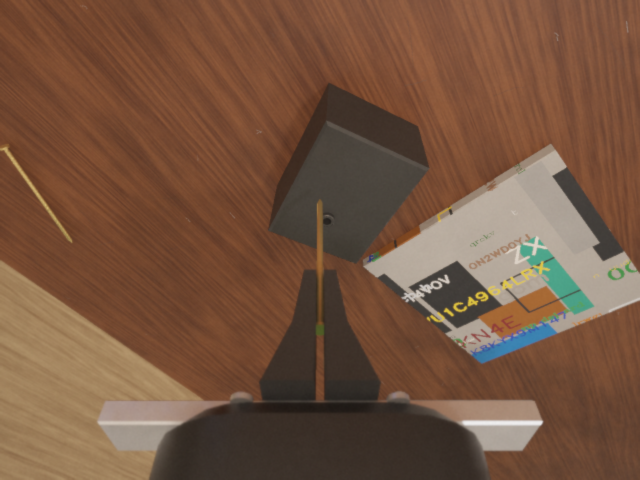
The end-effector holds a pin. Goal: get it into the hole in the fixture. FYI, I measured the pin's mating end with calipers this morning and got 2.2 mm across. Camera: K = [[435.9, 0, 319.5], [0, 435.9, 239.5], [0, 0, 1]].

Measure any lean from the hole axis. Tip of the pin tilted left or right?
Left
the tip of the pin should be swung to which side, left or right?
right
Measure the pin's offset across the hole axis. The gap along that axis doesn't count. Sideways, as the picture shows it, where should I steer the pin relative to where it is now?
Further right
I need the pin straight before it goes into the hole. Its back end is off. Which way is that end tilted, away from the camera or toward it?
Toward the camera.
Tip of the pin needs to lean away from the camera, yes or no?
No
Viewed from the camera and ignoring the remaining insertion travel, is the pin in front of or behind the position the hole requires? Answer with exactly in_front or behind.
in_front
